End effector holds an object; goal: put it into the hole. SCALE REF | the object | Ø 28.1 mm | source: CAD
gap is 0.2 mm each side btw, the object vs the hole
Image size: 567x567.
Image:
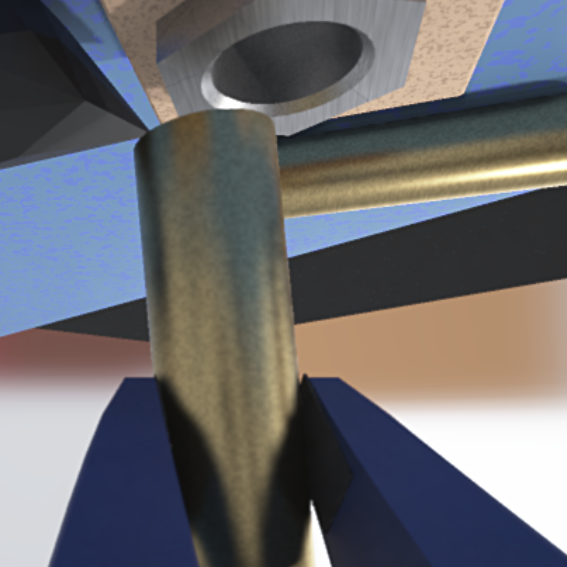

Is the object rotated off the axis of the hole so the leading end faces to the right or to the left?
Left
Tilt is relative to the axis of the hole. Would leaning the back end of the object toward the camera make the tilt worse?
No
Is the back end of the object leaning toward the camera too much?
No
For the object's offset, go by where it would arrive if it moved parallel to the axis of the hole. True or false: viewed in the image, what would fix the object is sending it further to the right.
True
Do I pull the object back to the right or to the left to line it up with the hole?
right
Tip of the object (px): (202, 143)
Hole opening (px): (284, 75)
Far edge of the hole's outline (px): (280, 111)
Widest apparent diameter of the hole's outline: 155 px
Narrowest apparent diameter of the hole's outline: 77 px
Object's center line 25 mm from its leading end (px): (213, 265)
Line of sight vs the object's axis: 67.3°
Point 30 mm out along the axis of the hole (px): (287, 223)
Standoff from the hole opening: 0.0124 m
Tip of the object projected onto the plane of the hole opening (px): (201, 84)
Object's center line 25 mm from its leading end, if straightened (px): (204, 264)
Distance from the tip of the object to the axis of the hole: 0.0161 m
